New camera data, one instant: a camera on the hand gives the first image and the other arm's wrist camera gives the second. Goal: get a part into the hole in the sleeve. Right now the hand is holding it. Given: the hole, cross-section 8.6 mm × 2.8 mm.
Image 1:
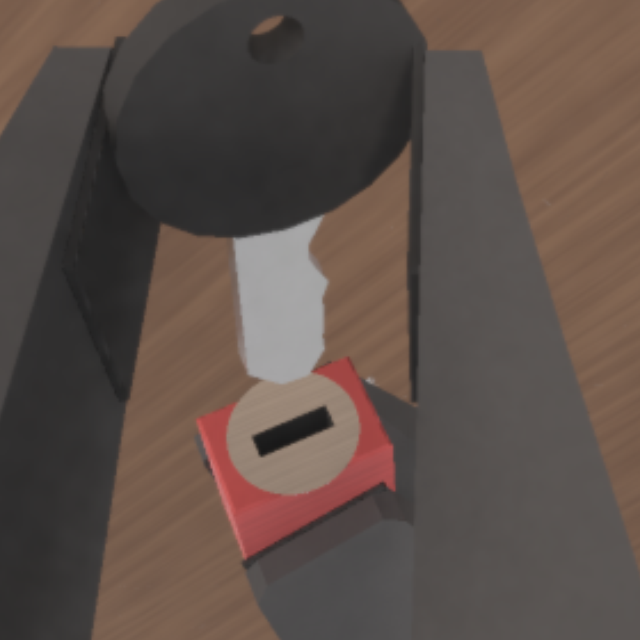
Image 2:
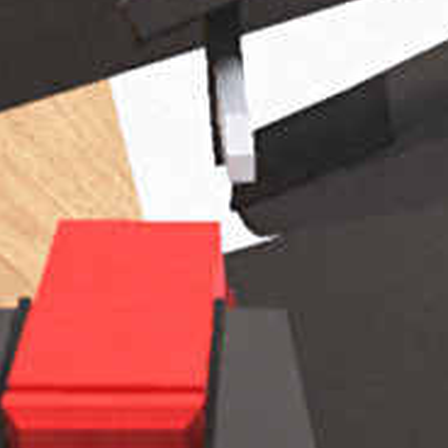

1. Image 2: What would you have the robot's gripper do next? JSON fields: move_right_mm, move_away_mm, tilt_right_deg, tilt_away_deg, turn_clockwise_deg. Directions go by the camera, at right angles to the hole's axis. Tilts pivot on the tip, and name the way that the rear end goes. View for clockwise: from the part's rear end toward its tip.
{"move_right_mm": -6.2, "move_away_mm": 1.4, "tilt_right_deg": 5, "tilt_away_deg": -6, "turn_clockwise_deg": -1}
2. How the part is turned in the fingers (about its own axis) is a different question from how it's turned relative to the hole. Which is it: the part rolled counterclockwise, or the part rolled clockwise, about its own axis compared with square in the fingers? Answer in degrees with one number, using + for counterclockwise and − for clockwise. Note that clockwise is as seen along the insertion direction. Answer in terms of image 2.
+25
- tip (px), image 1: x=290, y=369
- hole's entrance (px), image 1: x=293, y=431
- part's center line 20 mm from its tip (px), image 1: x=280, y=216
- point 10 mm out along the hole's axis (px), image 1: x=285, y=387
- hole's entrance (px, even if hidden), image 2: x=148, y=316
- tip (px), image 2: x=241, y=167
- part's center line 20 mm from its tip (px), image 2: x=229, y=97
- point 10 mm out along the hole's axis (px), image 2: x=159, y=252
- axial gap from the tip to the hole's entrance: 25.1 mm
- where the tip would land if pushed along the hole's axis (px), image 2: x=228, y=312
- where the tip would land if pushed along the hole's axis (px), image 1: x=311, y=483
